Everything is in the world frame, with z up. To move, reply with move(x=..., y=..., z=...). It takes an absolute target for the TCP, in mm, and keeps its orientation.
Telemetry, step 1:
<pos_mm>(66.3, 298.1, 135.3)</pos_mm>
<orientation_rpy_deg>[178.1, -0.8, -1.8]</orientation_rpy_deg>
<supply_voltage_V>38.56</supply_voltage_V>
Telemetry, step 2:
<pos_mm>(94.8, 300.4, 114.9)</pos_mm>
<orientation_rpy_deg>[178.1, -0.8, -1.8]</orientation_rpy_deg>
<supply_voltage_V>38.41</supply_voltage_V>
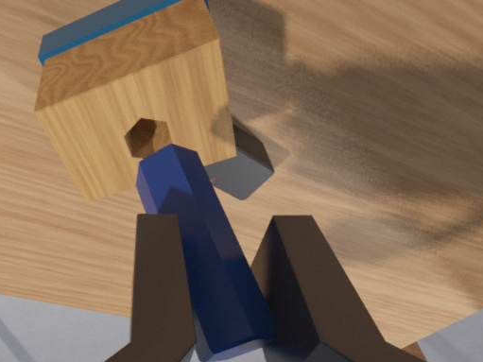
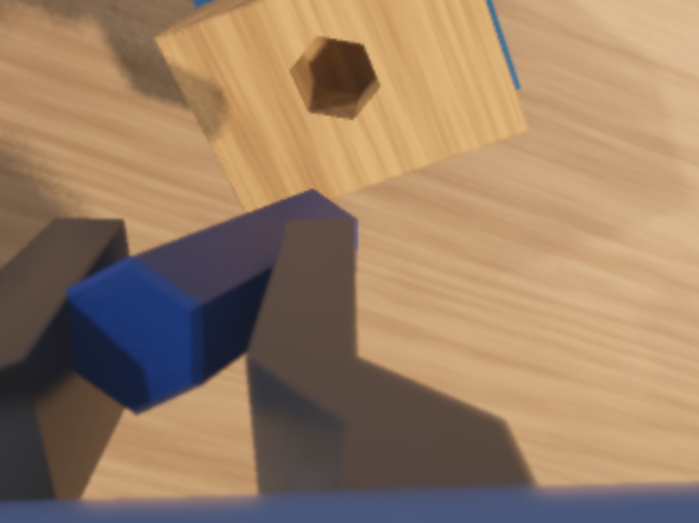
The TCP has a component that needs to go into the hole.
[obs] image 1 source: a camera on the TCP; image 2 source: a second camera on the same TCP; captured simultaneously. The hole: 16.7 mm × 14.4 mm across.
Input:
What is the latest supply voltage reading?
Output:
38.41 V

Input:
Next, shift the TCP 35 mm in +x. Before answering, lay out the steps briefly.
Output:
Now at (94.8, 300.4, 114.9)
Move by (35.0, 0.0, 0.0)
x: 94.8 + 35.0 = 129.8
y: 300.4 + 0.0 = 300.4
z: 114.9 + 0.0 = 114.9
So: move(x=129.8, y=300.4, z=114.9)

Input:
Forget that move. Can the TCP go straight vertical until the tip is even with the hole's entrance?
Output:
move(x=94.8, y=300.4, z=78.9)

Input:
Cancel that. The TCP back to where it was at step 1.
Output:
move(x=66.3, y=298.1, z=135.3)
